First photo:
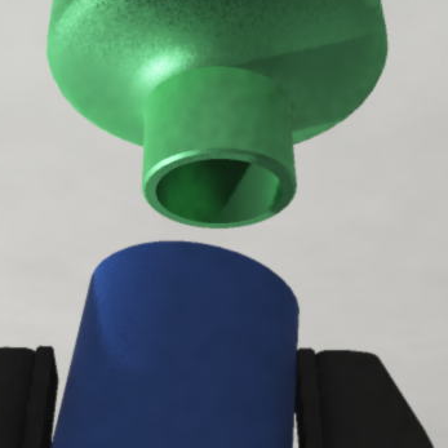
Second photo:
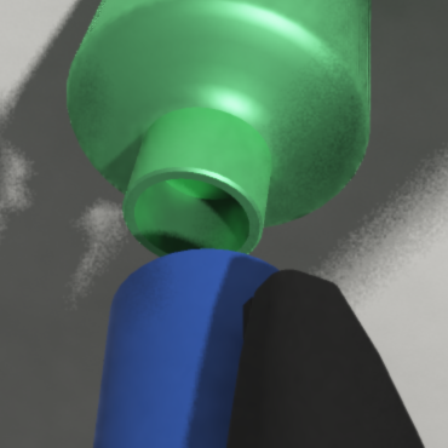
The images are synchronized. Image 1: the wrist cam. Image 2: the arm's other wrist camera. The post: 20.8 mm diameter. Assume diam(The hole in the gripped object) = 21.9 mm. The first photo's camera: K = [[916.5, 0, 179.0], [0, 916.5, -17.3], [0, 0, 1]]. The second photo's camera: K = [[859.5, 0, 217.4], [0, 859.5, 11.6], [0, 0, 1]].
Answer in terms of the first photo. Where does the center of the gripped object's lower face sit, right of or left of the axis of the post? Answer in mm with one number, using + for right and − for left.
-3.3
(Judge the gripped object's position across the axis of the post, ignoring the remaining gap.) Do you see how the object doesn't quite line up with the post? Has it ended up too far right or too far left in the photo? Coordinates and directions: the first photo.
It's ended up too far left.
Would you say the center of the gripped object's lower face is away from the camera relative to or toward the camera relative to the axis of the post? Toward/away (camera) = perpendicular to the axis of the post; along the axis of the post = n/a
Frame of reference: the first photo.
Toward
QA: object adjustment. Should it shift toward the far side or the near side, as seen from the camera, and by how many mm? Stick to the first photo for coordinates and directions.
Far side, 4.0 mm
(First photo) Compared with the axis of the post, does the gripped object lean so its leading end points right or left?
Right
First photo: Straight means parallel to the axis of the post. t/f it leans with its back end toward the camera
true
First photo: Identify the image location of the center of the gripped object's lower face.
(193, 300)
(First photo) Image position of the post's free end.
(219, 192)
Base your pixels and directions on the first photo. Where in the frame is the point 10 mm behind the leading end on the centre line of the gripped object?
(182, 382)
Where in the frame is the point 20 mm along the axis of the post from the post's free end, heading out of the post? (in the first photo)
(222, 342)
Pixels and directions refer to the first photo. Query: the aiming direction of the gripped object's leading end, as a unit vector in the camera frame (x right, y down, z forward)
[0.14, -0.65, 0.75]
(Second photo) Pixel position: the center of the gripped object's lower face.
(207, 317)
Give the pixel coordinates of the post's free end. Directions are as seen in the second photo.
(191, 221)
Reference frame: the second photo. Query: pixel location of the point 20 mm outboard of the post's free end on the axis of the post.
(163, 341)
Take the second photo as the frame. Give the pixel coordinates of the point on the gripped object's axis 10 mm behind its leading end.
(207, 386)
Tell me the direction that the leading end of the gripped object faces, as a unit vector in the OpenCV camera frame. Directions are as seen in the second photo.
[-0.01, -0.51, 0.86]
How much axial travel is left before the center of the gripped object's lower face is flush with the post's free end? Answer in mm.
16.5 mm
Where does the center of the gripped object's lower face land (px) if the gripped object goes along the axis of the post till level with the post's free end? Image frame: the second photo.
(226, 219)
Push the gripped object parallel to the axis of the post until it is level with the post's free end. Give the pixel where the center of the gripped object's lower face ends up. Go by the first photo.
(193, 177)
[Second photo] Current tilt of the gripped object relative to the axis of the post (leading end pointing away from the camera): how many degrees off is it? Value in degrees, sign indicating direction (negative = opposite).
5
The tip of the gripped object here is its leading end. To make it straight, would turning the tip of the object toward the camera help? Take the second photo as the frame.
Yes
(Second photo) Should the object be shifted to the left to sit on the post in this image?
Yes
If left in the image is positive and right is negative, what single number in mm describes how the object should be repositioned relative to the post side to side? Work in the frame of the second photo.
+4.8 mm
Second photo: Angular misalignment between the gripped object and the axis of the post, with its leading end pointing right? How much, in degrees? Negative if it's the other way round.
-8
